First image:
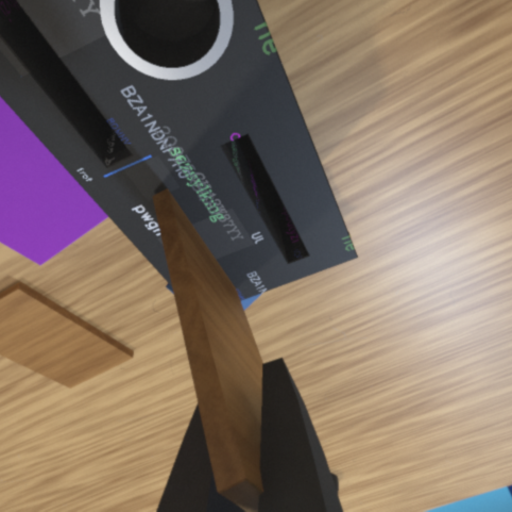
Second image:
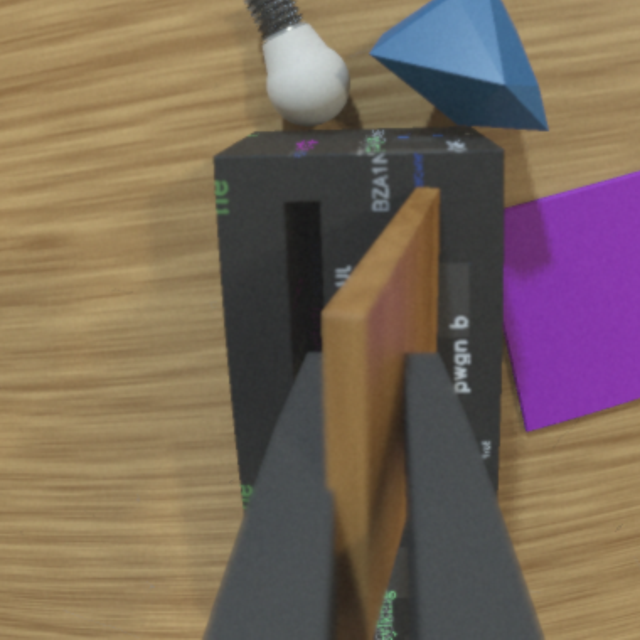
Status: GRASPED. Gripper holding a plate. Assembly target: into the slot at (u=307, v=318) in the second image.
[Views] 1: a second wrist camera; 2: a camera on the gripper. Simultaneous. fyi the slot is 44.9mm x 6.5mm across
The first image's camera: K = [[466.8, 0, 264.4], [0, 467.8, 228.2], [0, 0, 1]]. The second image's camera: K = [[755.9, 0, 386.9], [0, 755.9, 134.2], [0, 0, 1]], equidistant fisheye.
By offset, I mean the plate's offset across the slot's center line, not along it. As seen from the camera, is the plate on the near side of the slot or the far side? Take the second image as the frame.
near

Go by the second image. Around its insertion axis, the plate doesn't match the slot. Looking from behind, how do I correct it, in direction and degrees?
Counter-clockwise by 2°

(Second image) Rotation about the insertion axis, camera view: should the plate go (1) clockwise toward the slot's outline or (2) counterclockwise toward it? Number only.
2
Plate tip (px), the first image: (199, 247)
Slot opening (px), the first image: (270, 207)
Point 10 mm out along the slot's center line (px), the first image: (276, 233)
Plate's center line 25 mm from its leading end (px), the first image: (220, 316)
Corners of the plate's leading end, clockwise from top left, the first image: (152, 195), (167, 187), (236, 289), (224, 295)
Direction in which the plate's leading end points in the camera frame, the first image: [-0.30, -0.60, 0.74]
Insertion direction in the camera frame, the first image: [-0.14, -0.68, 0.72]
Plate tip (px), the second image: (426, 300)
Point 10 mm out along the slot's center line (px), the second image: (302, 337)
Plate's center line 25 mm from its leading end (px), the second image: (408, 349)
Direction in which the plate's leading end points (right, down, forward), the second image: [0.16, -0.10, 0.98]
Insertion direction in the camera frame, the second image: [-0.02, -0.10, 1.00]
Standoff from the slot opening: 1 mm
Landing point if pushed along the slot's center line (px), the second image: (426, 299)
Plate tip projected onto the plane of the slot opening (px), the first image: (198, 246)
